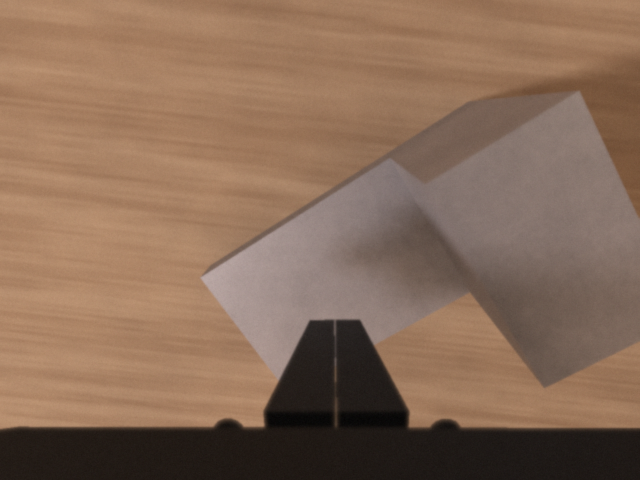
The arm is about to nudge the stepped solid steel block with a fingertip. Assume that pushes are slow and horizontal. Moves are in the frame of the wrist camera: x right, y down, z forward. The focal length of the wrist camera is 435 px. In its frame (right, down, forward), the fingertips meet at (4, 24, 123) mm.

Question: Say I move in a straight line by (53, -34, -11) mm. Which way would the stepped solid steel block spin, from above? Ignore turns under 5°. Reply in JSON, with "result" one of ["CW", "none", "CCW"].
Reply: {"result": "none"}

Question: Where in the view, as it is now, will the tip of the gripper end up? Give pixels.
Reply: (541, 203)

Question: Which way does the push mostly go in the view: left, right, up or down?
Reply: right
